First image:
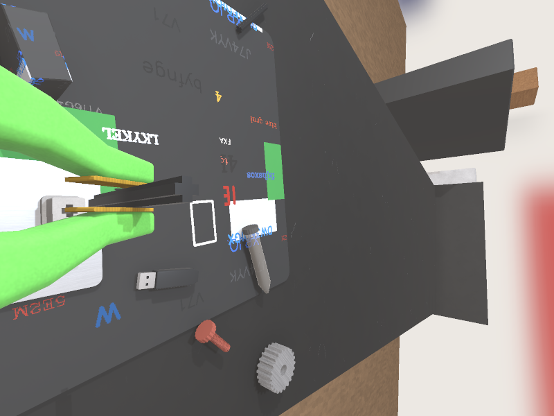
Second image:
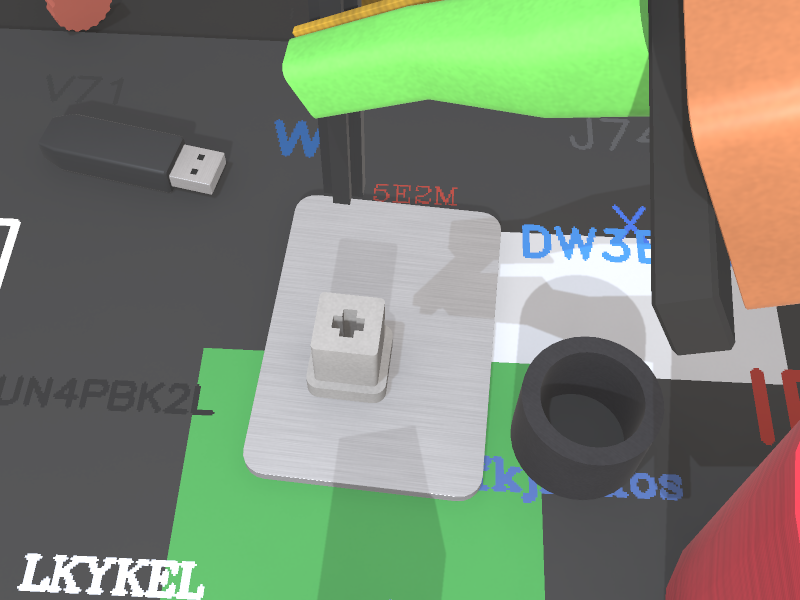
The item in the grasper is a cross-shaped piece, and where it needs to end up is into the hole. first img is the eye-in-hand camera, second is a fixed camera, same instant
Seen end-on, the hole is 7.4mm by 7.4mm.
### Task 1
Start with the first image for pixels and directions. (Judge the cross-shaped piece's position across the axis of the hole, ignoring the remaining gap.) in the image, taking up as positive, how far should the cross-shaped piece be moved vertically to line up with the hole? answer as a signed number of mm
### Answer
-2.1 mm
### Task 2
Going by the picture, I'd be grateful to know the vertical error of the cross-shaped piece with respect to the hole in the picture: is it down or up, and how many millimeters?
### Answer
Up, 2.1 mm
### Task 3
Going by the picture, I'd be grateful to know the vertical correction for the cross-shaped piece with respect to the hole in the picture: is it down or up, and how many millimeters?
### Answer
Down, 2.1 mm
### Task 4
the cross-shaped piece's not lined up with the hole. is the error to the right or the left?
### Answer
to the left
